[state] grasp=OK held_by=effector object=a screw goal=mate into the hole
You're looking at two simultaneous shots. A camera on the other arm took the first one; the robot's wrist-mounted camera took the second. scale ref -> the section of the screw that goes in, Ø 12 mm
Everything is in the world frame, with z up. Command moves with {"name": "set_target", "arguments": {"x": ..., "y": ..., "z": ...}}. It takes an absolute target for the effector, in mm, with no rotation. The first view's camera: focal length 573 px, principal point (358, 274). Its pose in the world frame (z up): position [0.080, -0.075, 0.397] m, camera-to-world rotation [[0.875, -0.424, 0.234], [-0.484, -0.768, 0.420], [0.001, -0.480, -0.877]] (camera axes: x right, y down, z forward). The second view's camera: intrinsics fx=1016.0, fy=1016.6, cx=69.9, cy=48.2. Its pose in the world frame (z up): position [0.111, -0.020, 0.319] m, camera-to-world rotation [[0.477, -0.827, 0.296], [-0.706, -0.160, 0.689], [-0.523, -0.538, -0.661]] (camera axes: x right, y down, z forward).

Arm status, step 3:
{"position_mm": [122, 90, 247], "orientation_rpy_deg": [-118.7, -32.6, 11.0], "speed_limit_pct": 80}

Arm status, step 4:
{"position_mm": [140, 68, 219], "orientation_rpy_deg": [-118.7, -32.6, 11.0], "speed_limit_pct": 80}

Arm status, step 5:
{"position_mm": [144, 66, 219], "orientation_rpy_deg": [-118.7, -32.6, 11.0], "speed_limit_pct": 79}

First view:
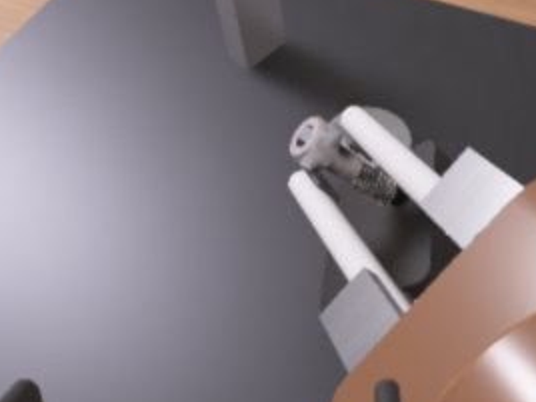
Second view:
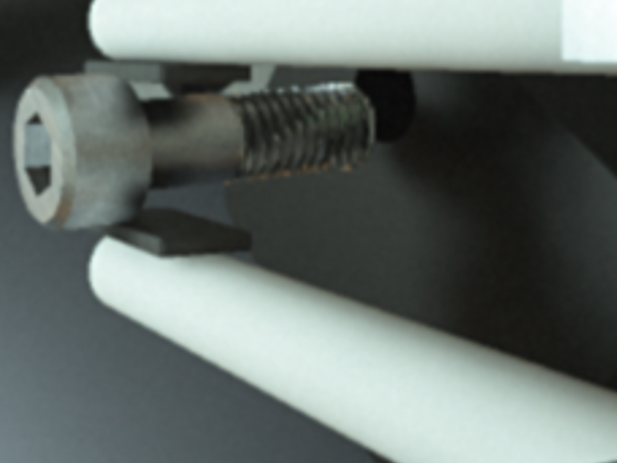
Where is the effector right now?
[144, 66, 219]
